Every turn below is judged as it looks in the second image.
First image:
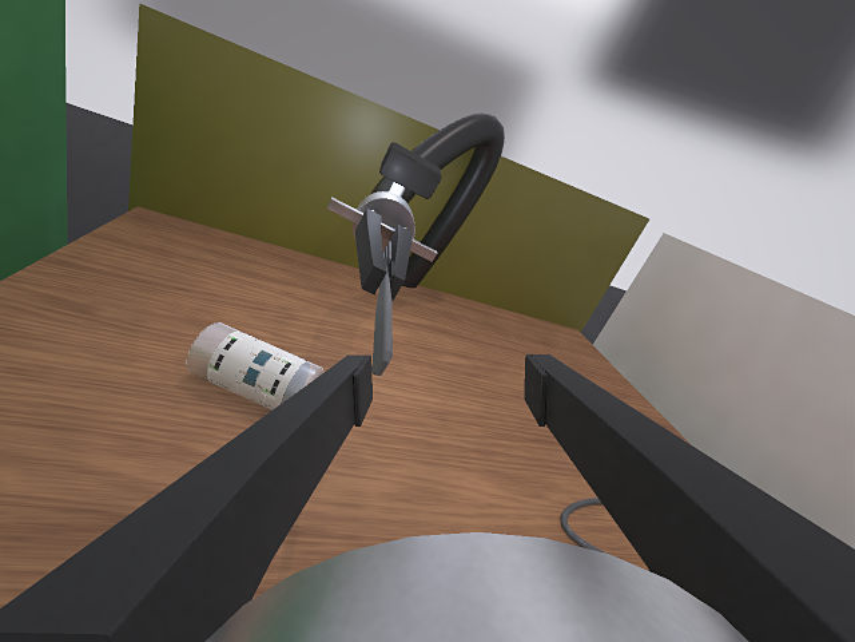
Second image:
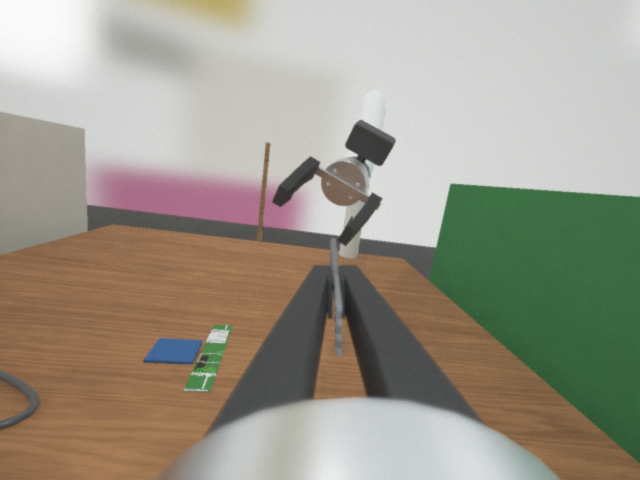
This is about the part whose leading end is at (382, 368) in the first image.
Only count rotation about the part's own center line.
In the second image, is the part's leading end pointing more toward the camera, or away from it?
Away

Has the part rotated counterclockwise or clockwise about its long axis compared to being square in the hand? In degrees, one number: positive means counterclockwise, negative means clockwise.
0

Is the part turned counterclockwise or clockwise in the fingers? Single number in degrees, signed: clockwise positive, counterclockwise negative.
0
